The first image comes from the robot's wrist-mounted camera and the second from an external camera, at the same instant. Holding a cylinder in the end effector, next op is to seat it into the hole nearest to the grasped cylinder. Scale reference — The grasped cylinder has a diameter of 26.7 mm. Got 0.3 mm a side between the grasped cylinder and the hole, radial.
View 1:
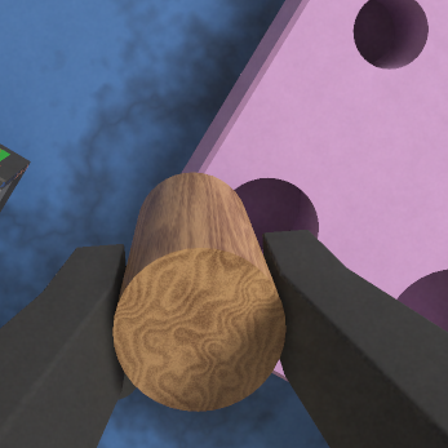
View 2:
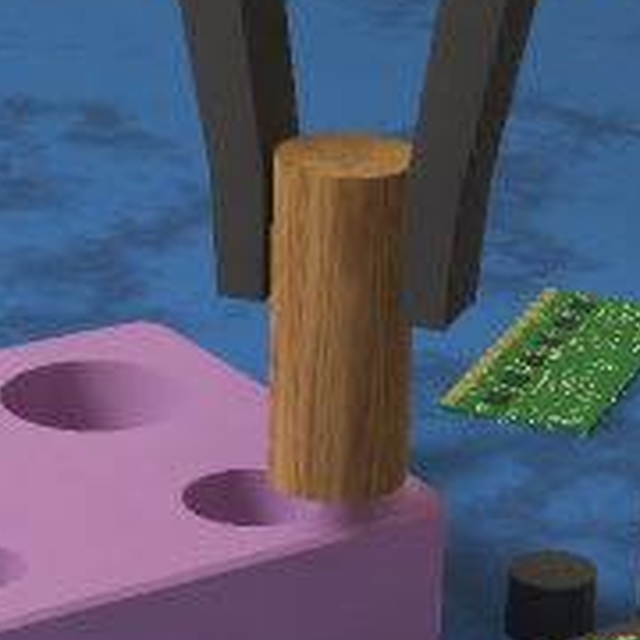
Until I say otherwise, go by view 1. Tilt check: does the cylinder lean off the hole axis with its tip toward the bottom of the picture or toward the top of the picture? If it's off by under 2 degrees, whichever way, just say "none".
none
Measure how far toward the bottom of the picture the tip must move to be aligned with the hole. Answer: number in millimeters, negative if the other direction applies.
4
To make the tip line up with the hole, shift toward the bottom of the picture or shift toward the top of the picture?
Down
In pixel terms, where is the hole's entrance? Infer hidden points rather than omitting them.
(266, 229)
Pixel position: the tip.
(192, 226)
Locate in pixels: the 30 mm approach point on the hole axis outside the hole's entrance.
(280, 265)
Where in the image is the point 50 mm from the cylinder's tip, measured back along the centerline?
(197, 296)
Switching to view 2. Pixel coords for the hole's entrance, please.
(253, 497)
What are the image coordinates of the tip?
(337, 474)
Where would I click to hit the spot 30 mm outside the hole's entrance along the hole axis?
(258, 356)
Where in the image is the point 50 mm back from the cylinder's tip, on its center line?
(345, 232)
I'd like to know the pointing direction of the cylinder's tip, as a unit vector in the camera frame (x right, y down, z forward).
[-0.10, 0.94, 0.32]
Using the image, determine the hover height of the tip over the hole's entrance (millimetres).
11 mm
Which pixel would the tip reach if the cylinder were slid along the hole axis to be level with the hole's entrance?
(334, 523)
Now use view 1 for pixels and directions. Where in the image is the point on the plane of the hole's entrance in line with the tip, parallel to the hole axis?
(192, 216)
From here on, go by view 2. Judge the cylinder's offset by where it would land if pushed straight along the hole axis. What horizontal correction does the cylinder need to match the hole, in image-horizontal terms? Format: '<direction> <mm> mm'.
left 16 mm
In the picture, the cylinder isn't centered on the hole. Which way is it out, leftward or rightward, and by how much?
Rightward, 16 mm
